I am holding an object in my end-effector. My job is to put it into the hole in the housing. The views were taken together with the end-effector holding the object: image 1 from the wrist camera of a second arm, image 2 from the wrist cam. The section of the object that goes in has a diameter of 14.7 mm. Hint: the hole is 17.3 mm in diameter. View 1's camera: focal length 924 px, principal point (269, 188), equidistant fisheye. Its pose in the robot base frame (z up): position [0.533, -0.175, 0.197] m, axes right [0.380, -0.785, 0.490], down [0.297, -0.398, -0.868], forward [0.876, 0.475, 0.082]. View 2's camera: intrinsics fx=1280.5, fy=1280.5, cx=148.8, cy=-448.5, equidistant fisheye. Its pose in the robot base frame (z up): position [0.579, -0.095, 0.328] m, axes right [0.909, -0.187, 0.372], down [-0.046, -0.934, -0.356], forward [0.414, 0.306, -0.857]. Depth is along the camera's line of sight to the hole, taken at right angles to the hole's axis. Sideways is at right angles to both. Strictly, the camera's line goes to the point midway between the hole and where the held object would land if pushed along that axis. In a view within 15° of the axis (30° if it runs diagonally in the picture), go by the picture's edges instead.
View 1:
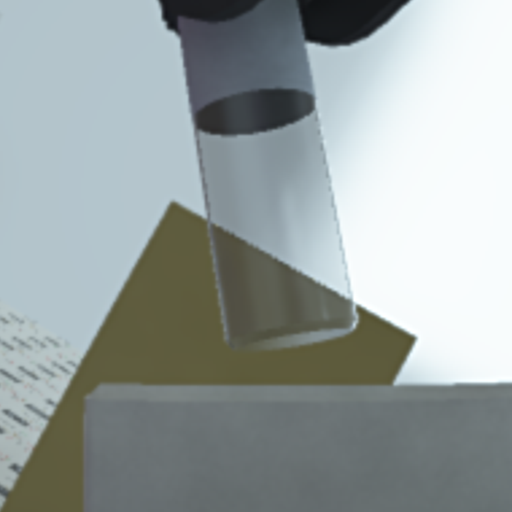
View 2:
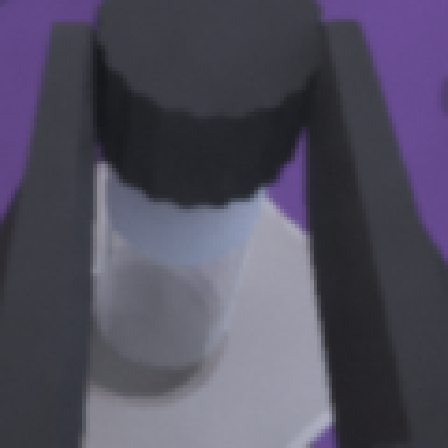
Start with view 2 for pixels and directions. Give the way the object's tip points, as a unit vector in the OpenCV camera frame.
[-0.06, 0.86, 0.51]
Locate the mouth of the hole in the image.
(139, 325)
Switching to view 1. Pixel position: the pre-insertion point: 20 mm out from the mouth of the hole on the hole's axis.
(282, 205)
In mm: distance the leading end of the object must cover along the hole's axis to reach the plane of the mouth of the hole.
5.1 mm
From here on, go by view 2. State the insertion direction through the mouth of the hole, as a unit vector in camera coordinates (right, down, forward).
[-0.14, 0.76, 0.63]
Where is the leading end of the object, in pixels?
(162, 313)
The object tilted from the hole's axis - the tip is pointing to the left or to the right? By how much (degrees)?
Right, 8°
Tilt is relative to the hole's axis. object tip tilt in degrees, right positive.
8
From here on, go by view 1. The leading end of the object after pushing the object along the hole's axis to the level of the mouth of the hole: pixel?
(293, 386)
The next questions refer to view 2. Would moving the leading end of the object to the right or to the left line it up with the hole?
Left
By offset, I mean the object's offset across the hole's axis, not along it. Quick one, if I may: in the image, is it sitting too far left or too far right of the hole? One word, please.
right
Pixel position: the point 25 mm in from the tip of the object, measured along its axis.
(181, 207)
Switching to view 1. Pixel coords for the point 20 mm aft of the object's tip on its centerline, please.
(264, 169)
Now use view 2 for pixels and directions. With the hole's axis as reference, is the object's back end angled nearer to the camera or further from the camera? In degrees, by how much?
Further, 6°
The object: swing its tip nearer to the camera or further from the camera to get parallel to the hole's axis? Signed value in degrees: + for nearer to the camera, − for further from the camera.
-6
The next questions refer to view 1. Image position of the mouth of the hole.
(283, 386)
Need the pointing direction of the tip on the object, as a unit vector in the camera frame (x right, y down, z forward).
[0.16, 0.95, -0.26]
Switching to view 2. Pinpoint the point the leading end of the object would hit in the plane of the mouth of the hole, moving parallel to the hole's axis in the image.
(156, 325)
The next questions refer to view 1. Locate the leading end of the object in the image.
(293, 340)
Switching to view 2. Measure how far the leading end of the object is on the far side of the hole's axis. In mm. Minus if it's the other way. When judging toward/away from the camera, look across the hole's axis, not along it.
0.9
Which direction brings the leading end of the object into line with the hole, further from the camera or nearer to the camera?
Nearer
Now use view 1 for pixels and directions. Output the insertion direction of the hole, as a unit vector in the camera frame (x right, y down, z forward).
[0.00, 0.98, -0.22]
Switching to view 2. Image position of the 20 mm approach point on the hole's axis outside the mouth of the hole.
(166, 275)
